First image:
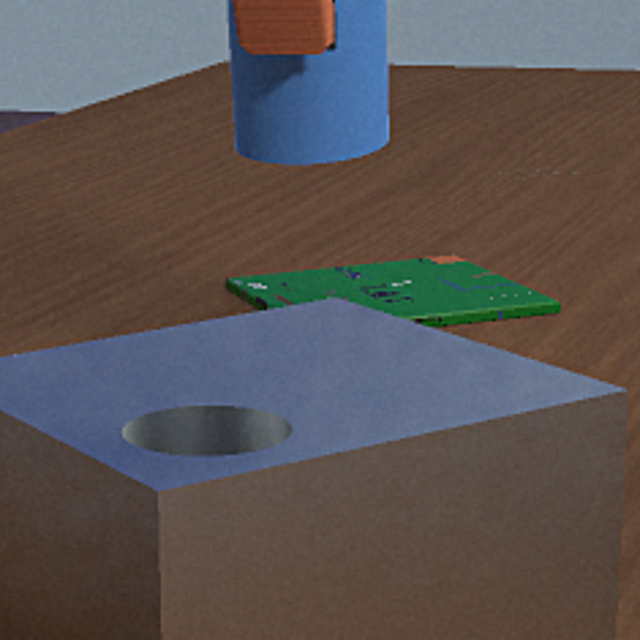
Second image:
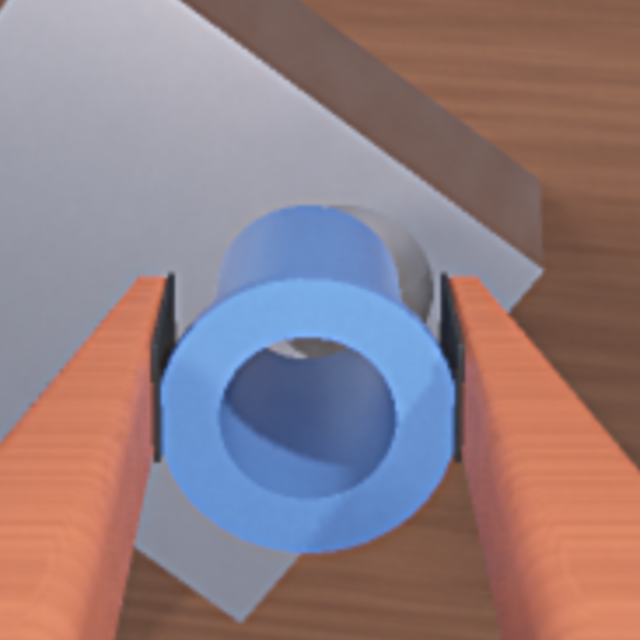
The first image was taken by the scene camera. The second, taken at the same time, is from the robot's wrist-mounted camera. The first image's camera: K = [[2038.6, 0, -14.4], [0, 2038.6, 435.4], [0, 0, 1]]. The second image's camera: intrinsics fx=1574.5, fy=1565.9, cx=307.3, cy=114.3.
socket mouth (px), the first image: (206, 429)
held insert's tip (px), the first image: (311, 141)
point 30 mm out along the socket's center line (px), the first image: (203, 225)
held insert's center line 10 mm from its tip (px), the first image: (308, 68)
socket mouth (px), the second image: (346, 287)
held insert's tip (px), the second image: (307, 291)
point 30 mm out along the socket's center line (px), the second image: (321, 375)
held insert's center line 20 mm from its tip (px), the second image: (307, 363)
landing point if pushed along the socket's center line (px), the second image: (345, 181)
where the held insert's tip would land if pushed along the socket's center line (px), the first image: (311, 440)
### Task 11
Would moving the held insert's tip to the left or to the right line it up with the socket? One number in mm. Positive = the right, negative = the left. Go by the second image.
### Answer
4
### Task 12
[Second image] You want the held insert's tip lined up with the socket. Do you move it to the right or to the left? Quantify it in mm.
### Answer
4 mm right
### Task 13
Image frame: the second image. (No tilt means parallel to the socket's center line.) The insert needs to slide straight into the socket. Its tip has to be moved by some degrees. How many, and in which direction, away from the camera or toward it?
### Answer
2 degrees, toward the camera.
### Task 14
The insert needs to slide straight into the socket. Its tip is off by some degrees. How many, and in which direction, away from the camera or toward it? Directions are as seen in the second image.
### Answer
2 degrees, away from the camera.
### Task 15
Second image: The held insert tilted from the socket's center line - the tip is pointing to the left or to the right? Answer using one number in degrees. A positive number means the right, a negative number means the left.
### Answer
-7
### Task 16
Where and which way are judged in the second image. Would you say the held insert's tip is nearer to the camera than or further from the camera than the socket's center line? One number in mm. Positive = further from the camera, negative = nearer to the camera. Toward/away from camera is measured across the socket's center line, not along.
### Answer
-15
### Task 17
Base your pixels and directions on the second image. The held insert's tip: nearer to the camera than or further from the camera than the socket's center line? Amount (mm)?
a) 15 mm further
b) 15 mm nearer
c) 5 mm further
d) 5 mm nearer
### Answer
b
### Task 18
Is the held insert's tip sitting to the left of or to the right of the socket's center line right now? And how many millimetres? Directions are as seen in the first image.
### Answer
15 mm right
